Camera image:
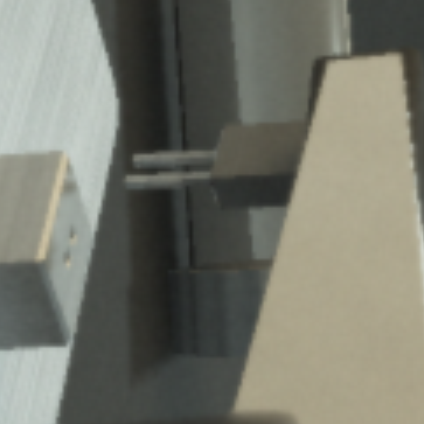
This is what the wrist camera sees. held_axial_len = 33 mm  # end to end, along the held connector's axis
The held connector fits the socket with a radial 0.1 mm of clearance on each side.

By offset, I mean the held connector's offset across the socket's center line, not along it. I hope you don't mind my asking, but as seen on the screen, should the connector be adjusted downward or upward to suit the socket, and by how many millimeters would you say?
Downward, 5.6 mm

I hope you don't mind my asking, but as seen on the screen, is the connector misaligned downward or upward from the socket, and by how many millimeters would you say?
Upward, 5.6 mm

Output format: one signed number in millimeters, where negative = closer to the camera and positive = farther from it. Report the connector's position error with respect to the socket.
5.7

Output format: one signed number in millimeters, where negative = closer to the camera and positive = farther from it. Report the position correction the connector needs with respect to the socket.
-5.7

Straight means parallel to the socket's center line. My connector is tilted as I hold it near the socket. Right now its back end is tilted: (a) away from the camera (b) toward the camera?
b

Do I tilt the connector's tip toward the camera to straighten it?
Yes.
